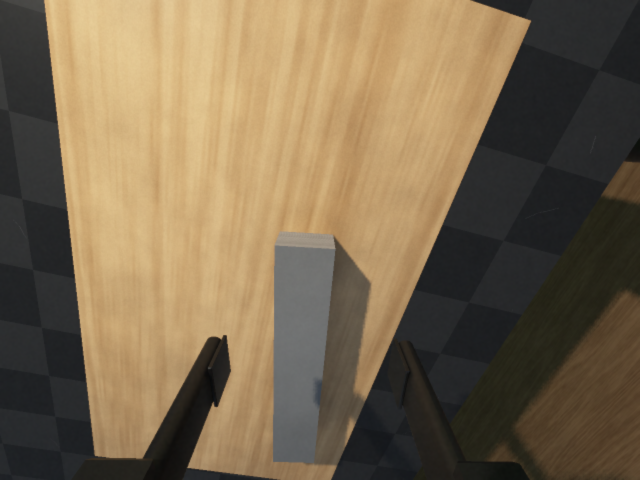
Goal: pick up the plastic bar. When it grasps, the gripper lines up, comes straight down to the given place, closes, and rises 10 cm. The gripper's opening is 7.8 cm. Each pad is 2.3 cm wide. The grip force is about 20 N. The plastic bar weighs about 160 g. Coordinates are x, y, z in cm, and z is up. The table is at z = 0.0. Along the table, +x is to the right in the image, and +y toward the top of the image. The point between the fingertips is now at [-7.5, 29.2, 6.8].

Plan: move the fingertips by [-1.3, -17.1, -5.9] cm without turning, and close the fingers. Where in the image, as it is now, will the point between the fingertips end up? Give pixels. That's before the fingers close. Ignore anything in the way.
[300, 447]

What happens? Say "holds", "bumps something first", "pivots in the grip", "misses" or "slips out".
holds

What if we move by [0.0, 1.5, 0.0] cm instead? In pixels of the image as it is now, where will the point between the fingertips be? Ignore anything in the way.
[310, 329]

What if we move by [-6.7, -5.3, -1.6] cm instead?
[203, 401]

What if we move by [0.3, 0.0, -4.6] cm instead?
[316, 300]

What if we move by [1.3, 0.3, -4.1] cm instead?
[332, 299]

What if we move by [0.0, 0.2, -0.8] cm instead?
[310, 339]

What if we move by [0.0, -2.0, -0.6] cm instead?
[310, 375]

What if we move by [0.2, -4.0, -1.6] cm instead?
[314, 385]
